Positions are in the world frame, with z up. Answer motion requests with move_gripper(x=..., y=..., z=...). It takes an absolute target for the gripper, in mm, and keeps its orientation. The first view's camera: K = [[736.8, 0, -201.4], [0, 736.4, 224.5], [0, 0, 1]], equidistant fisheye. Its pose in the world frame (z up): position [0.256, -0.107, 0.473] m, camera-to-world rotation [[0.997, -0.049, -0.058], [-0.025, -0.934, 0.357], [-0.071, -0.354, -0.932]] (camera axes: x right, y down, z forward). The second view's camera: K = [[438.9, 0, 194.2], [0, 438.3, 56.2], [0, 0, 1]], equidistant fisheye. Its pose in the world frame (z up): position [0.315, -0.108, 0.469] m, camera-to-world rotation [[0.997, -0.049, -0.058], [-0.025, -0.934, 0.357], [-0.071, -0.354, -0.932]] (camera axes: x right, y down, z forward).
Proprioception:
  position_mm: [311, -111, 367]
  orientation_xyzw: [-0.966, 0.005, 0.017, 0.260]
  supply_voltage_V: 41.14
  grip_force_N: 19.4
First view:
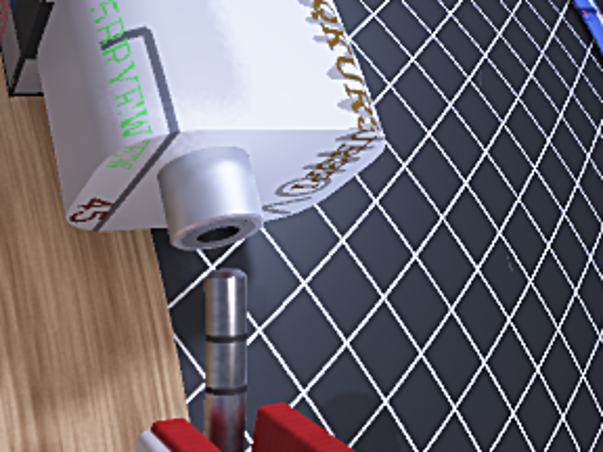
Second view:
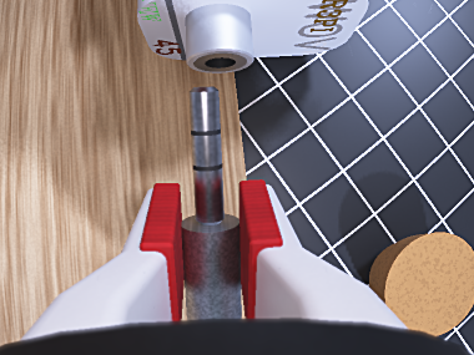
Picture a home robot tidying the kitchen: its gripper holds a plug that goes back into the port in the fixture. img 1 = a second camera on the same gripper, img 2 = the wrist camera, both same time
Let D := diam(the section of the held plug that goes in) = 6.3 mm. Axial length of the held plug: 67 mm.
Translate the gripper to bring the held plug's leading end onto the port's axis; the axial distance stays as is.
move_gripper(x=315, y=-111, z=361)
